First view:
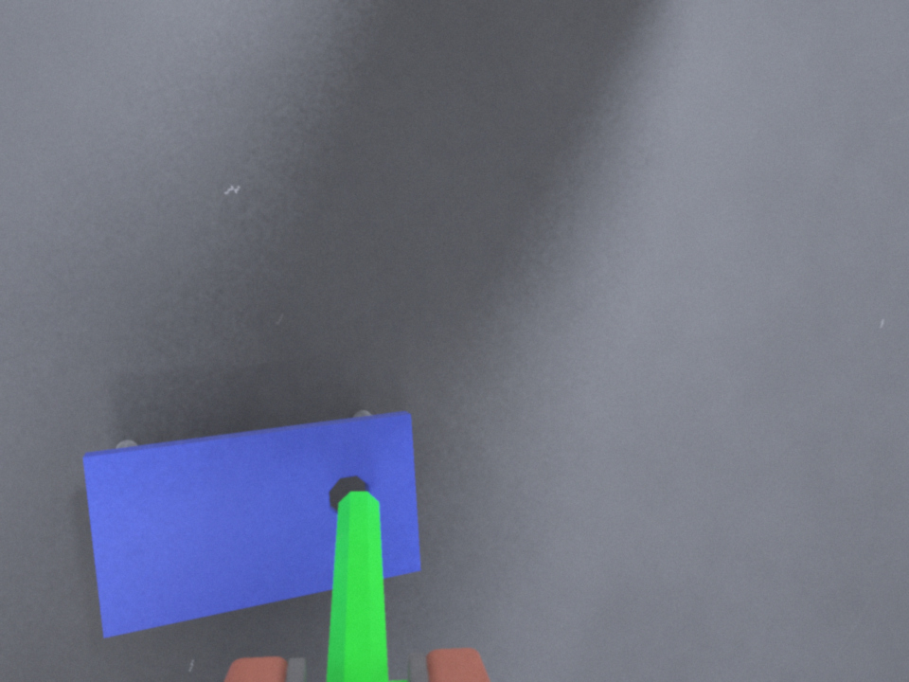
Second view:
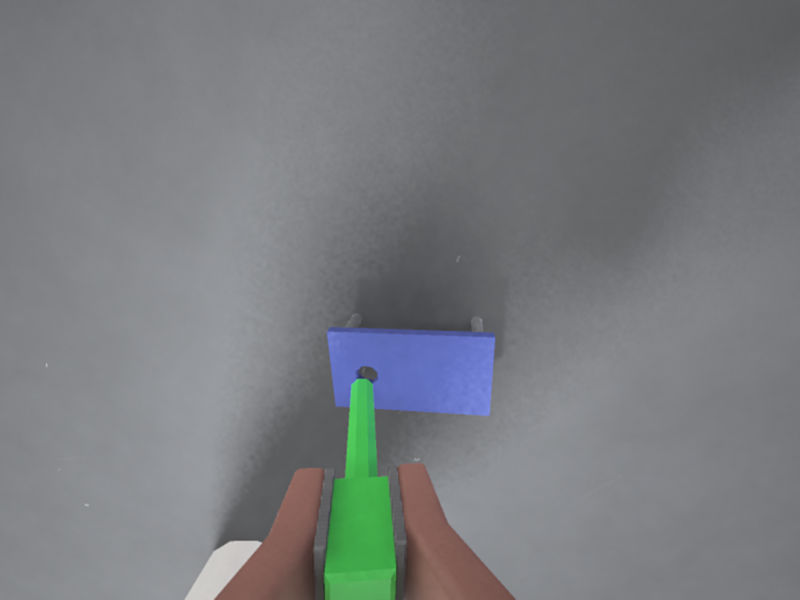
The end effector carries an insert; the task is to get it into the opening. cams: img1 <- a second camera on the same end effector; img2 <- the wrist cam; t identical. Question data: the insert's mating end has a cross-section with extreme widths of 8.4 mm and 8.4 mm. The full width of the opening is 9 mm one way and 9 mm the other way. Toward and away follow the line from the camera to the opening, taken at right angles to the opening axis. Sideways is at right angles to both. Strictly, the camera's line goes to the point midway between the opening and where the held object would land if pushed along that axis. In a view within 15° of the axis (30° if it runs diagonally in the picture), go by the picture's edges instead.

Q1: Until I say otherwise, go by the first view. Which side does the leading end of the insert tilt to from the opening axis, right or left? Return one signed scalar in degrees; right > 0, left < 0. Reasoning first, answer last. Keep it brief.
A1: Leading end at [358, 509]
30 mm back along its center line: [358, 593]
If it were straight, that would be at [399, 563]
The difference has a component of 40.2 px left
At about 5.79 px/mm, that's 40.2 / 5.79 = 6.9 mm
Its back end leans asin(6.9 / 30) = 13° that way, so its leading end points right
Answer: 13

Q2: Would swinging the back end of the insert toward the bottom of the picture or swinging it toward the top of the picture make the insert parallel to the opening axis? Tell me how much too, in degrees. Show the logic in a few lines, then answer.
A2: Leading end at [358, 509]
30 mm back along its center line: [358, 593]
If it were straight, that would be at [399, 563]
The difference has a component of 26.1 px toward the bottom of the picture
At about 5.7 px/mm, that's 26.1 / 5.7 = 4.6 mm
Its back end leans asin(4.6 / 30) = 9° that way, so its leading end points toward the top of the picture
Answer: Up, 9°
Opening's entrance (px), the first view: [350, 497]
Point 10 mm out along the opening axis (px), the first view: [360, 511]
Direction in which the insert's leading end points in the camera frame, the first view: [-0.11, -0.24, 0.96]
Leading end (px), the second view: [362, 388]
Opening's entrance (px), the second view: [366, 375]
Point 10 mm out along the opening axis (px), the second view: [361, 389]
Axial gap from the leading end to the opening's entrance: 8.8 mm
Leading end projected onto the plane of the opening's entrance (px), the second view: [367, 375]
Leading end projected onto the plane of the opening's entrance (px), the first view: [349, 497]
